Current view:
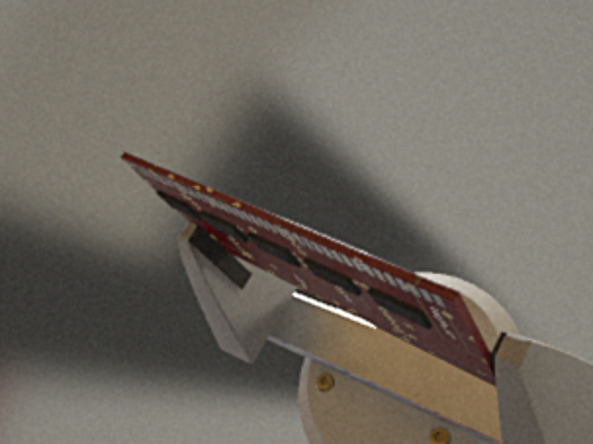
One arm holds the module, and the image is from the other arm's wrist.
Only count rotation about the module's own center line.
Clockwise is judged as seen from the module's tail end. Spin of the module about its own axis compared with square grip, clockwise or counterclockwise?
counterclockwise

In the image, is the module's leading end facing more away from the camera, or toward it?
toward

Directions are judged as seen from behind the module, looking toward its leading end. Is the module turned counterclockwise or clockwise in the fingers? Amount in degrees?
4° counterclockwise
